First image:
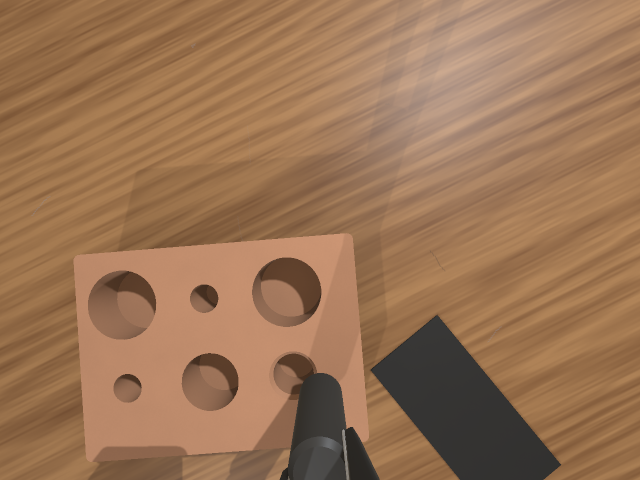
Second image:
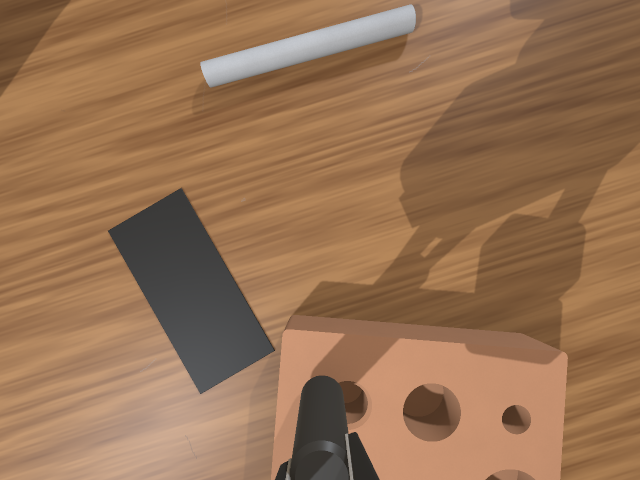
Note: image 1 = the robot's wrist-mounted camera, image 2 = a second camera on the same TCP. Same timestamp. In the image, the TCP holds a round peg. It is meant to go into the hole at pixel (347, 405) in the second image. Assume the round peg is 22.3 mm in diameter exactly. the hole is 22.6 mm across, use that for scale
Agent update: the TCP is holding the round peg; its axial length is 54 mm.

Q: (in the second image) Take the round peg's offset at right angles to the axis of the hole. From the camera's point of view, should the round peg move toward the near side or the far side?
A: Toward the far side.
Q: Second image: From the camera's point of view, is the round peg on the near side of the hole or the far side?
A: The near side.
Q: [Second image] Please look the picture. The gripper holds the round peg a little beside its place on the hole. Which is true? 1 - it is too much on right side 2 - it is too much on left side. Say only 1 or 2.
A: 2
